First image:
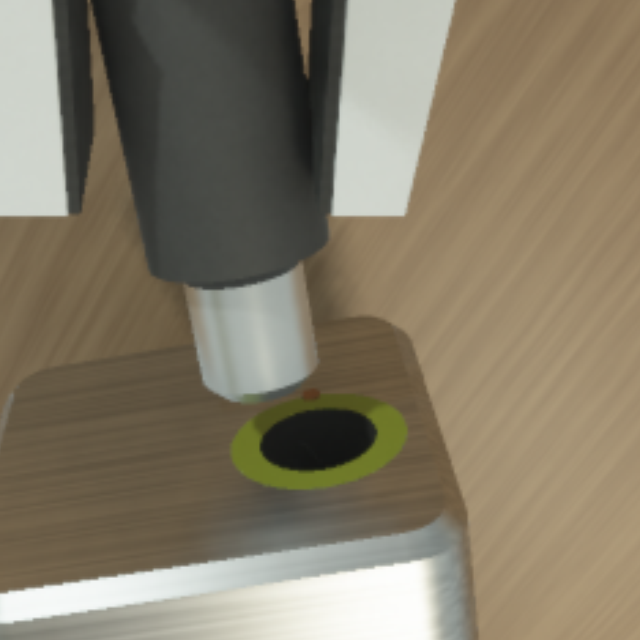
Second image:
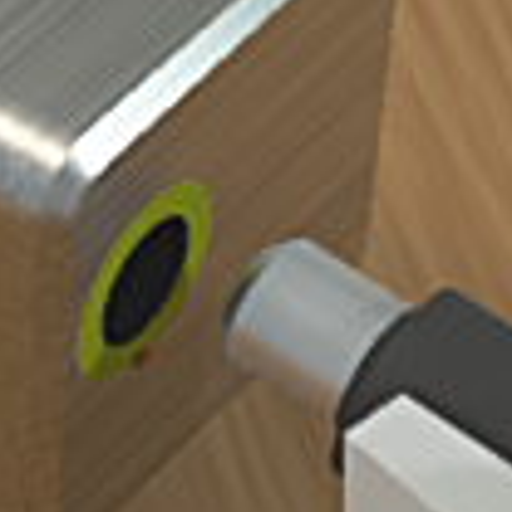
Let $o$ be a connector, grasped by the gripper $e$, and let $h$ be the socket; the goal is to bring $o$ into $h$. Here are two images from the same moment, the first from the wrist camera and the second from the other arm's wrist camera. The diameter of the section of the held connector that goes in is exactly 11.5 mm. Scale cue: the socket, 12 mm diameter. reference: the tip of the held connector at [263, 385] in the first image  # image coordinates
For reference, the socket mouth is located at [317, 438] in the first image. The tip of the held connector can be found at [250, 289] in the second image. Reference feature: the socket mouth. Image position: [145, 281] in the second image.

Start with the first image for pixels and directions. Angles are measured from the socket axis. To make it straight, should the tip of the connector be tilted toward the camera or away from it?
The tip should be tilted 6° away from the camera.

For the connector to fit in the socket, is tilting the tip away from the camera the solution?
Yes
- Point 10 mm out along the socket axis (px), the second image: [247, 338]
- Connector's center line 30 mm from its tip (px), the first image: [206, 78]
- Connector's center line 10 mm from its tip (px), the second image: [353, 354]
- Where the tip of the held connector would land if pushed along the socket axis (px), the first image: [274, 446]
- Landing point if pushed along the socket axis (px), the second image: [178, 249]

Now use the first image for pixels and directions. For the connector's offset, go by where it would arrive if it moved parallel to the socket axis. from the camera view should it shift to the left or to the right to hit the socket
to the right

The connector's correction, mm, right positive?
4 mm
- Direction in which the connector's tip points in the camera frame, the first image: [0.19, 0.89, 0.41]
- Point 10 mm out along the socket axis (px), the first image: [304, 352]

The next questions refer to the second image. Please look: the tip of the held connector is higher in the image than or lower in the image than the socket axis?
Higher

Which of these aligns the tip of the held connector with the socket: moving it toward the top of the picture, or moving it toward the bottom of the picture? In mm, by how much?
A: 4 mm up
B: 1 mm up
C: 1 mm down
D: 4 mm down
D
